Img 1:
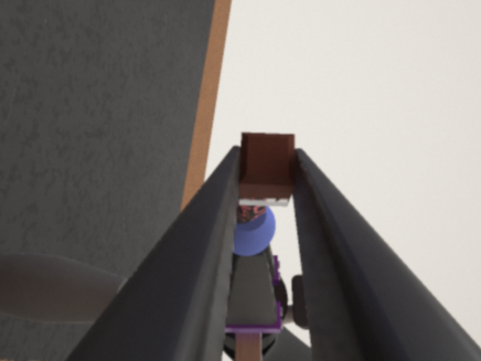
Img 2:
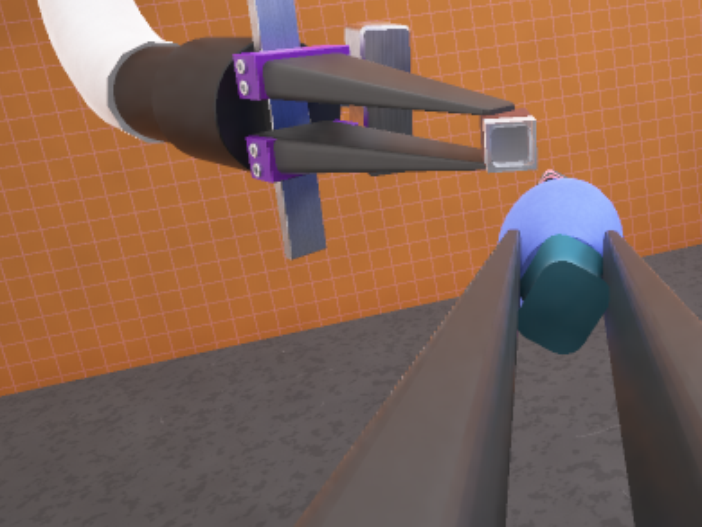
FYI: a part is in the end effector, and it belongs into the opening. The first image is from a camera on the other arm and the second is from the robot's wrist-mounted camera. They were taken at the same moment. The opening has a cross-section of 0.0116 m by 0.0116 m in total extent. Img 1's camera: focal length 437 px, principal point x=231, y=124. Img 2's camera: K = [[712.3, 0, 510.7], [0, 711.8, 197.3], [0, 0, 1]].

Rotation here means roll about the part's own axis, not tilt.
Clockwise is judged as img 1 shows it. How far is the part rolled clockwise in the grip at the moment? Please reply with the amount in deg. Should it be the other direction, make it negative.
-29
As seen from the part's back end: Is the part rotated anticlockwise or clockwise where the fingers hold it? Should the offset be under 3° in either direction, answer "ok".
Clockwise
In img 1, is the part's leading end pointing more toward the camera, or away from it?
Toward
